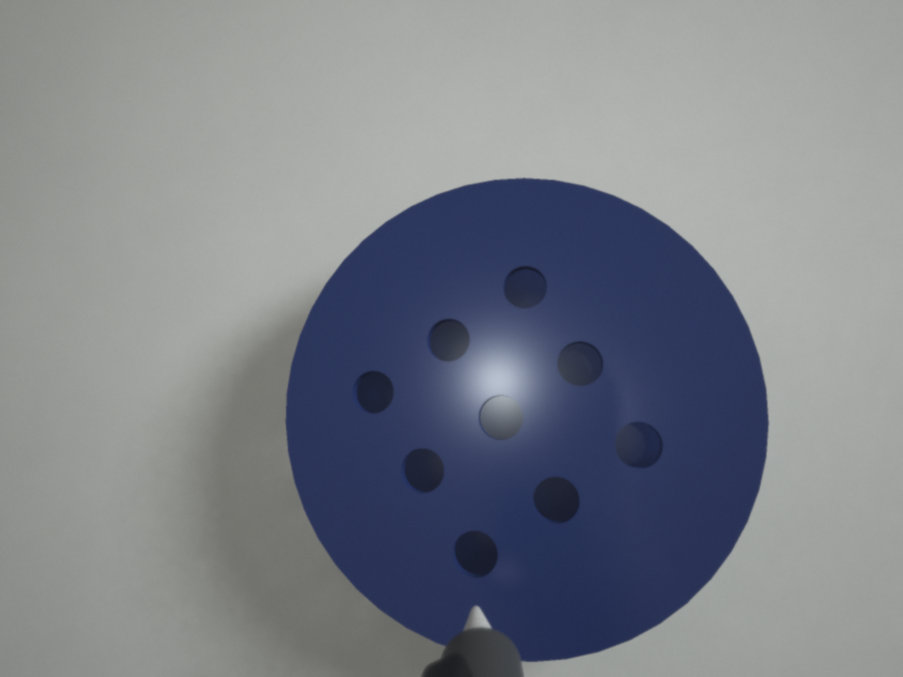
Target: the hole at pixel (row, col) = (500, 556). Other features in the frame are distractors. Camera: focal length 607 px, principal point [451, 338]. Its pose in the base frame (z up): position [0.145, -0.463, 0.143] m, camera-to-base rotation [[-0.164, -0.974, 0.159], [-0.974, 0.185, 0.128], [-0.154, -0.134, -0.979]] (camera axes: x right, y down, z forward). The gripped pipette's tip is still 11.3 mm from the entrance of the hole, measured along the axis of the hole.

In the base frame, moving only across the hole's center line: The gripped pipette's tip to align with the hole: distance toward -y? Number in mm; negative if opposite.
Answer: 17
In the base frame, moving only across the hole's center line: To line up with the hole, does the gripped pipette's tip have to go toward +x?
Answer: Yes
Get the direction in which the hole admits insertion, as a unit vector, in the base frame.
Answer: [0.00, 0.00, -1.00]
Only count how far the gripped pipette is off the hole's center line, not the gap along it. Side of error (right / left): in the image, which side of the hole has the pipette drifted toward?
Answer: Left
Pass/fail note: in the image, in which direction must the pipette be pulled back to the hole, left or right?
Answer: Right
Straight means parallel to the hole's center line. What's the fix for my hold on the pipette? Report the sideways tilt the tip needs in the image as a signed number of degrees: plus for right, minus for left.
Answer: 9°
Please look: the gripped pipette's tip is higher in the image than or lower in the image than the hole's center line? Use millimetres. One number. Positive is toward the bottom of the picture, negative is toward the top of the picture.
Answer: 18
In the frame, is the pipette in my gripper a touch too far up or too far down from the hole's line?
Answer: down
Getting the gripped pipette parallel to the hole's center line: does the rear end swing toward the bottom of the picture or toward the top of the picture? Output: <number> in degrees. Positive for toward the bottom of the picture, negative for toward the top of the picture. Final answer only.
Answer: -11
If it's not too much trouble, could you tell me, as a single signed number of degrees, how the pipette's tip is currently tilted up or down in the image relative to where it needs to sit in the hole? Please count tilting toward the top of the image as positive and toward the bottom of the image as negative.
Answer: +11°
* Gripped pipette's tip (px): [475, 610]
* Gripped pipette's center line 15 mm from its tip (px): [480, 659]
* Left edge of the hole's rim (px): [533, 499]
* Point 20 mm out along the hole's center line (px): [558, 515]
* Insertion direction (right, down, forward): [0.15, 0.13, 0.98]
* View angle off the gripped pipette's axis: 27 deg
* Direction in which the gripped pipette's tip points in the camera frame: [0.00, -0.05, 1.00]
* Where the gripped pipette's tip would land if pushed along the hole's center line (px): [482, 593]
